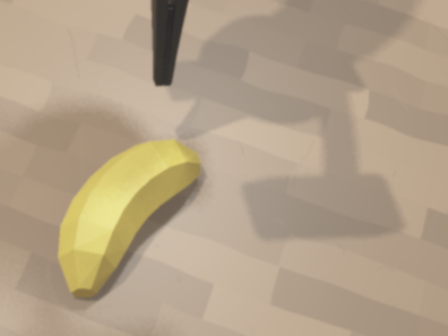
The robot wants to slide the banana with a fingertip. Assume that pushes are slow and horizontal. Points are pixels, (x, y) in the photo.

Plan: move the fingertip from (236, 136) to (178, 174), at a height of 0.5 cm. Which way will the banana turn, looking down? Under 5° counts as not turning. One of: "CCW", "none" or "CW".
none
